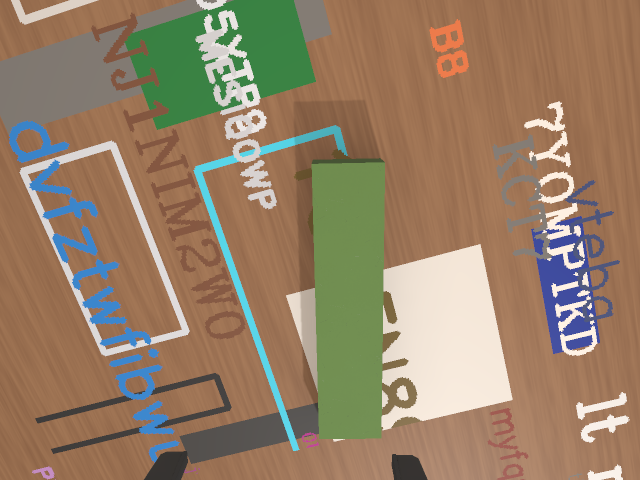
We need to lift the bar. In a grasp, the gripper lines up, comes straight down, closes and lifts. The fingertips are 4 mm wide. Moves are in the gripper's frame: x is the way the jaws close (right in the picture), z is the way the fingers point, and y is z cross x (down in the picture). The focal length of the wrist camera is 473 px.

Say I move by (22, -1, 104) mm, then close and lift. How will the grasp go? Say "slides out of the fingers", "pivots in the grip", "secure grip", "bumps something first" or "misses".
secure grip

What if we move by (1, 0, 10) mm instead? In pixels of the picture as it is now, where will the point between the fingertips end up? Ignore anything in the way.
(295, 435)

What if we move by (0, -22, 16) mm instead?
(292, 361)
